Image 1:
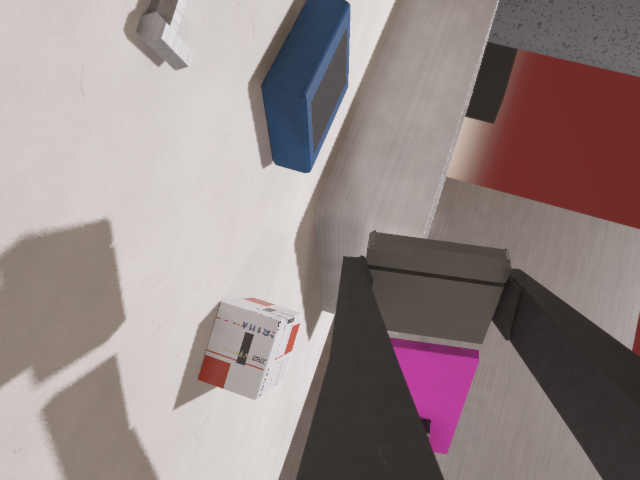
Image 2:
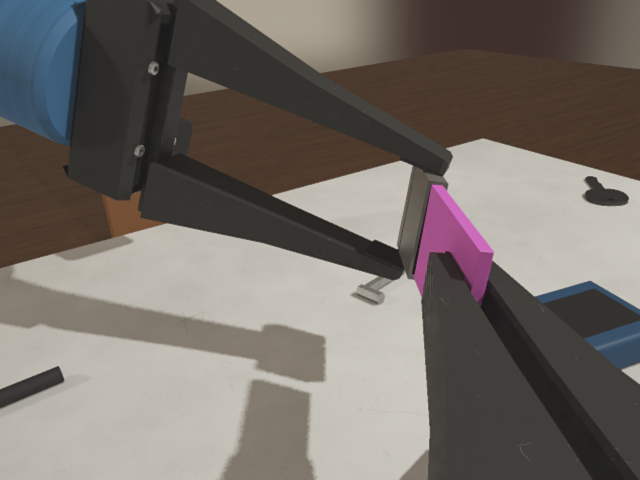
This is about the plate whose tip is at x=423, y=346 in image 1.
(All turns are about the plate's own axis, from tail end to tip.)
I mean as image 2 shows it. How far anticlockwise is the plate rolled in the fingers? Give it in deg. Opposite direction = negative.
-1.4

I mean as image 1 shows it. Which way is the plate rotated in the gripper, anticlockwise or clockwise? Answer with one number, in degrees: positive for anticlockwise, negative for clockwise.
1.4

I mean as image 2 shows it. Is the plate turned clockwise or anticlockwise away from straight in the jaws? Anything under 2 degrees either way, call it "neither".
neither
